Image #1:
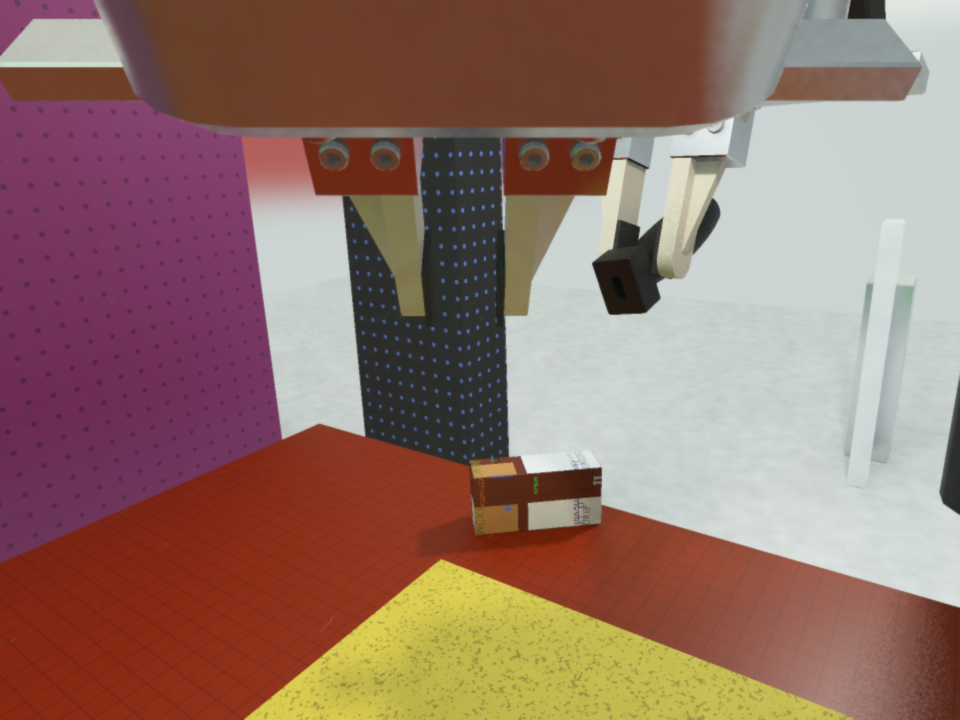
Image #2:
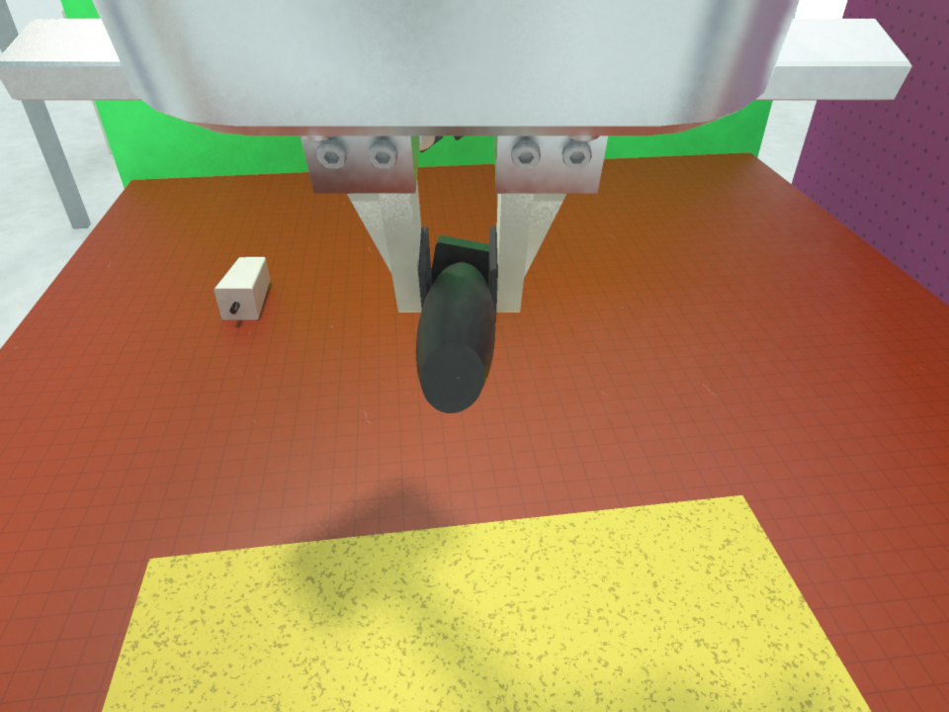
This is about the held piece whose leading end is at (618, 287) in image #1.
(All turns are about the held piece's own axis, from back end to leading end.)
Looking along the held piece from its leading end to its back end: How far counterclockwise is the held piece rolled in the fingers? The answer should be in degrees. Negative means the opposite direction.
11
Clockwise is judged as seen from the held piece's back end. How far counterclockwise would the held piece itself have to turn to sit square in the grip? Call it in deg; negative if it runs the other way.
11
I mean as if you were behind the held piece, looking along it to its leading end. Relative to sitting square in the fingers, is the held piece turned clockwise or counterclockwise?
Clockwise
